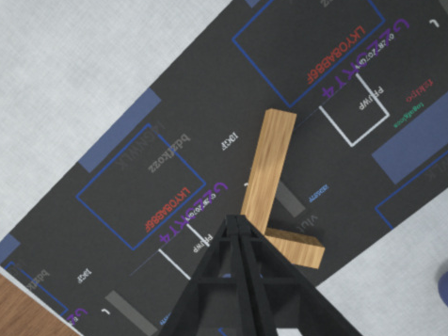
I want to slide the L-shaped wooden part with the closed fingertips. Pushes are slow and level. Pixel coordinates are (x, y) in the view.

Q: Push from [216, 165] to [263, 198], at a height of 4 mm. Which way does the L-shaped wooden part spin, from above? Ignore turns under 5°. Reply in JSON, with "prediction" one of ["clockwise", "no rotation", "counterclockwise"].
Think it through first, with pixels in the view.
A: In the view, it goes mostly right.
The center of mass is at [270, 204].
The push's line passes through the center of mass.
Pushing right, through the center of mass, slides it with almost no turn.
Answer: {"prediction": "no rotation"}
